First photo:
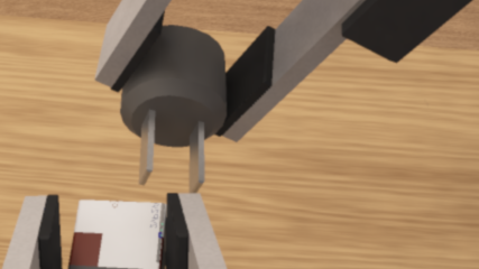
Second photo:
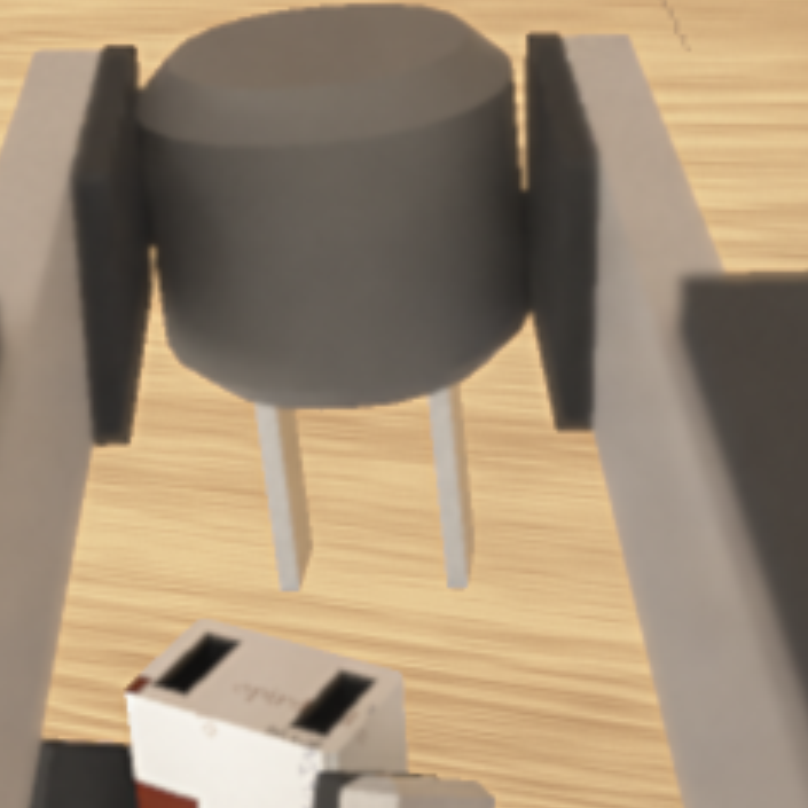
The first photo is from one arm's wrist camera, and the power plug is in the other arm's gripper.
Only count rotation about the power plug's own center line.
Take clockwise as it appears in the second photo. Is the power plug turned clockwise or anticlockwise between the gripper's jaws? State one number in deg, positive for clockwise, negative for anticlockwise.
+9
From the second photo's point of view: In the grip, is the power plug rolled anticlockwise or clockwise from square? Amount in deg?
Clockwise, 9°
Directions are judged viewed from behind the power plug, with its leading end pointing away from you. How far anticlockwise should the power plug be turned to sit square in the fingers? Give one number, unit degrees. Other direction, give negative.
+9
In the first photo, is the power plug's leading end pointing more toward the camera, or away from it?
Toward
